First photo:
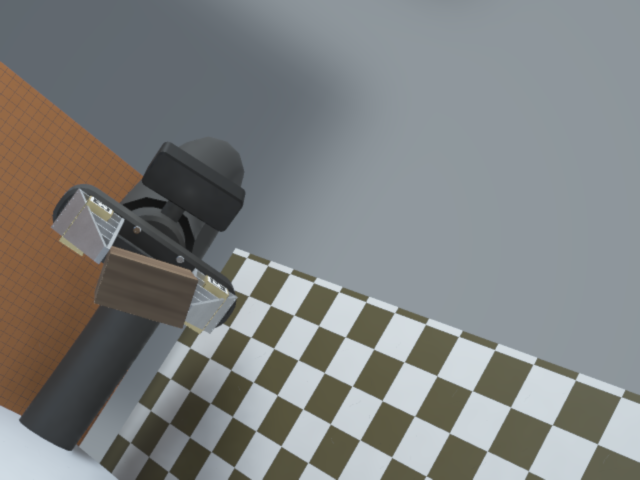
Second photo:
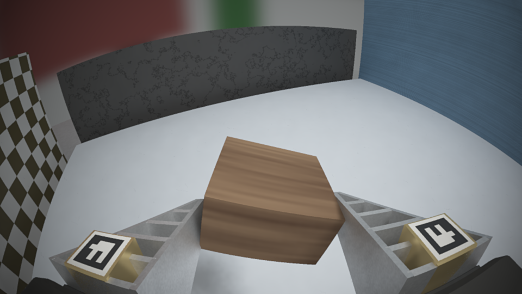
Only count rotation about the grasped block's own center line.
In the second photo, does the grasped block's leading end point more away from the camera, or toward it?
away

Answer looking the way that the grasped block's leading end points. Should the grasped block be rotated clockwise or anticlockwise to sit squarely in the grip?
anticlockwise

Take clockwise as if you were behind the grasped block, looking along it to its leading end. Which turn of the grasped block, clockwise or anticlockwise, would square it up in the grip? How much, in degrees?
anticlockwise, 17°
